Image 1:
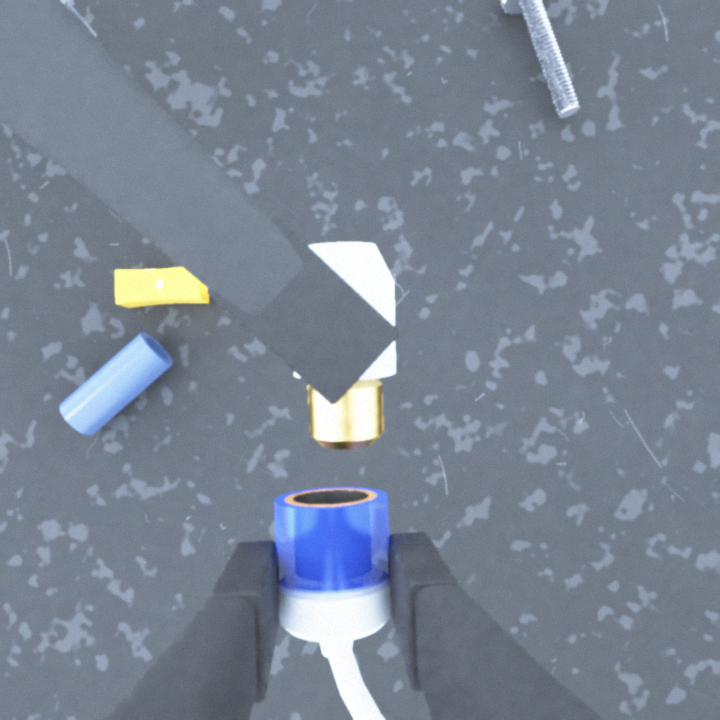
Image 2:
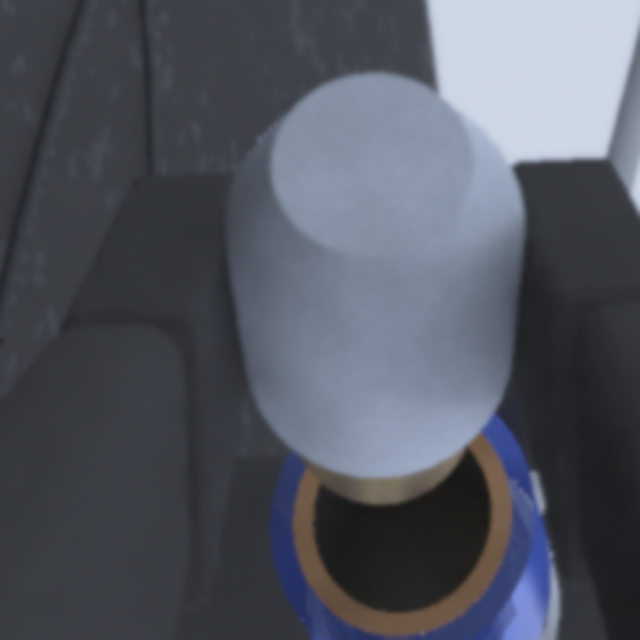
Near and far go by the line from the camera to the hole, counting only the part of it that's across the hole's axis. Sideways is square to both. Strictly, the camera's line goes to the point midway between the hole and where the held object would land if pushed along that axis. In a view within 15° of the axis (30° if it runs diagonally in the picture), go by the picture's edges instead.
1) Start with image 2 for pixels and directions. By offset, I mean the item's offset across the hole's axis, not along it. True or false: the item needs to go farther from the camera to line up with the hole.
False
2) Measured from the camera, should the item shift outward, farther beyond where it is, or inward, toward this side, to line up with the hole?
Inward
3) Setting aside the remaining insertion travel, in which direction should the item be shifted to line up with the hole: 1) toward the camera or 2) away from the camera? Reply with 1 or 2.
1
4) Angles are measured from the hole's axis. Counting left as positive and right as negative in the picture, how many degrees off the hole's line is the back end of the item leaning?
-8°
